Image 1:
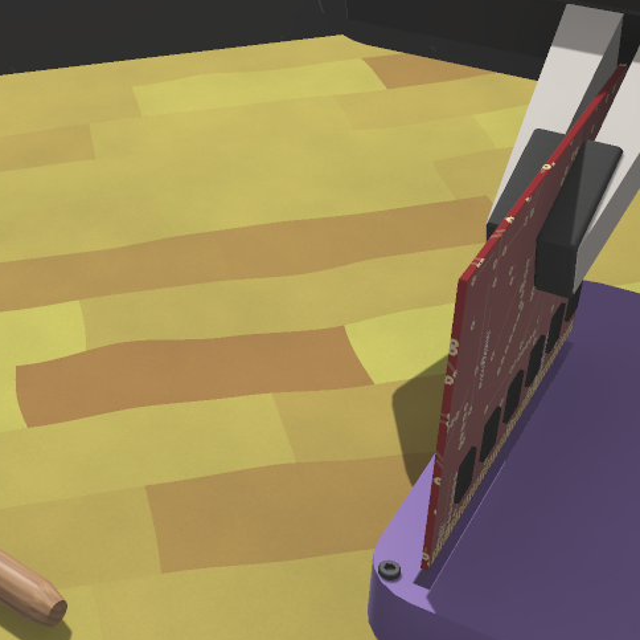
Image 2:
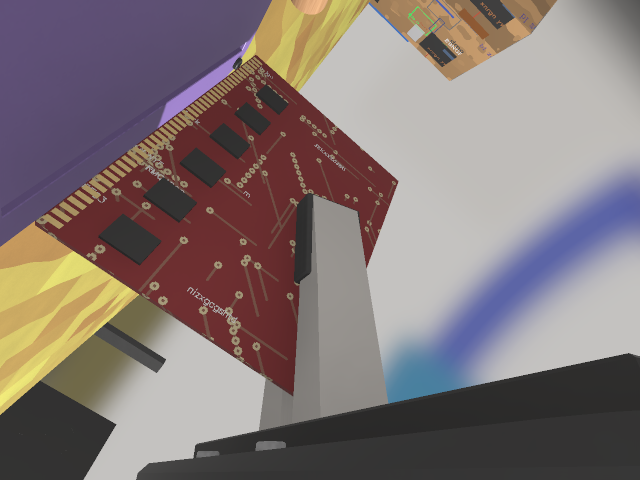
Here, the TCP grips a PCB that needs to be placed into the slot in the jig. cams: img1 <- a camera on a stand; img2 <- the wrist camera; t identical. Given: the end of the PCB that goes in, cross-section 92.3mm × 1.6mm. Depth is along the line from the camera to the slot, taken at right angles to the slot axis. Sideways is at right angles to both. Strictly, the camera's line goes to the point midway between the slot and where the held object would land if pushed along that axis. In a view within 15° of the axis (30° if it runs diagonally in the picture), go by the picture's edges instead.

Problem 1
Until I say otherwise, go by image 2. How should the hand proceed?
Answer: It's lined up and straight, so push it straight in.
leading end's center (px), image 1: (504, 436)
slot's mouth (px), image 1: (502, 449)
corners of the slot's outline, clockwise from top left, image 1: (559, 339), (573, 343), (430, 587), (414, 580)
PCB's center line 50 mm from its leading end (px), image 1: (538, 247)
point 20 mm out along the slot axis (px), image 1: (515, 381)
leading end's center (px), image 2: (177, 114)
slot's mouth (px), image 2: (160, 104)
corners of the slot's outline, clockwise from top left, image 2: (4, 206), (245, 43), (241, 51), (6, 215)
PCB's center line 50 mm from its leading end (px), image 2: (317, 227)
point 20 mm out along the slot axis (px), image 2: (221, 152)
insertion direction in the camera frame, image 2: [-0.77, -0.60, -0.21]
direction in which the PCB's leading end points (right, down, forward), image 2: [-0.77, -0.61, -0.21]
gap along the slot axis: 4.7 mm
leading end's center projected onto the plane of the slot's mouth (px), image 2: (162, 103)
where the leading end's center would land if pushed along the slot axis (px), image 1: (501, 451)
